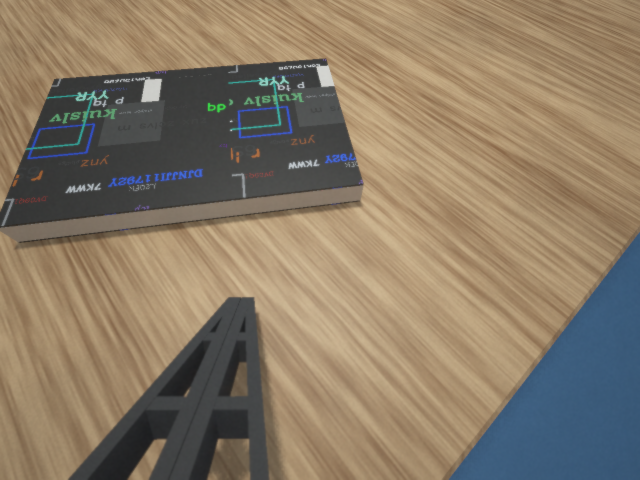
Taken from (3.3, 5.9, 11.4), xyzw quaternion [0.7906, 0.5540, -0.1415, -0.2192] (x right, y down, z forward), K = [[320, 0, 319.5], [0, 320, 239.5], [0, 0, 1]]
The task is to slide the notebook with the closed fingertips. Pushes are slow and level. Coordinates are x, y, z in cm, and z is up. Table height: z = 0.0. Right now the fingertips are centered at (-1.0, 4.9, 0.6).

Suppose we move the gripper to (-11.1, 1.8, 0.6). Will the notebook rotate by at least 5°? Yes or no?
Yes

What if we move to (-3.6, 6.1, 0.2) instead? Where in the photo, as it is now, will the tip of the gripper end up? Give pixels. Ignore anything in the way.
(260, 241)

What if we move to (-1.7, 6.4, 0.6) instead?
(278, 275)
